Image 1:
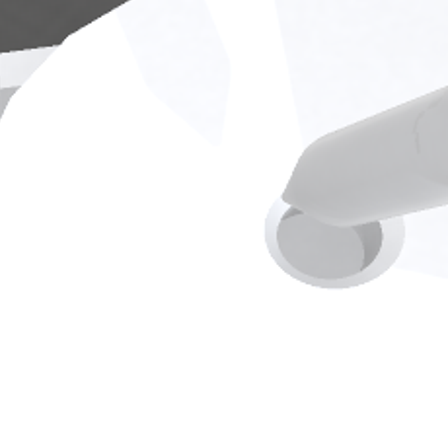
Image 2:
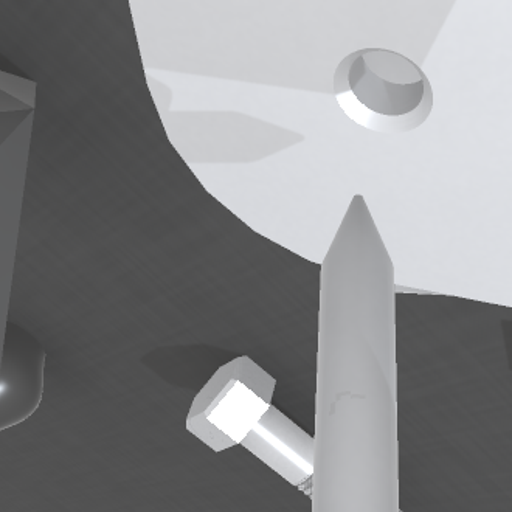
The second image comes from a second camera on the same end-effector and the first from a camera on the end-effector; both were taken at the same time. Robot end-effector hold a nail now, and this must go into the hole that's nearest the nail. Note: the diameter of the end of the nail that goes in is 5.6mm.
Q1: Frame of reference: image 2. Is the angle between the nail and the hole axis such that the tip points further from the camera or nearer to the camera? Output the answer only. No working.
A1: Further
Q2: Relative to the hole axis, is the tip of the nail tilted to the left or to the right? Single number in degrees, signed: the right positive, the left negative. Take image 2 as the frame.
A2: -12
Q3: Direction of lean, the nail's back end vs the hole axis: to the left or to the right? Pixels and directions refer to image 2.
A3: Right
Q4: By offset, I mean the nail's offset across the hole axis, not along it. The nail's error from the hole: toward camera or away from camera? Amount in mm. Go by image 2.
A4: Away from camera, 4.3 mm.
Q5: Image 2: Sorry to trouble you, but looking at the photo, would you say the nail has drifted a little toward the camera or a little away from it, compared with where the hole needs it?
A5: away
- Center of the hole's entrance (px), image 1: (333, 230)
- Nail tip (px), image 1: (288, 196)
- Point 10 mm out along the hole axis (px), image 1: (381, 176)
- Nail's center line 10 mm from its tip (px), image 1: (359, 174)
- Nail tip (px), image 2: (358, 198)
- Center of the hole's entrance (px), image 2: (382, 92)
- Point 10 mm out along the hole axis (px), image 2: (351, 180)
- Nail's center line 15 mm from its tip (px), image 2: (356, 335)
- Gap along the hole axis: 0.75 cm
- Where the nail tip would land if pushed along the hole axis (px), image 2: (380, 134)
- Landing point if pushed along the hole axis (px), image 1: (260, 235)
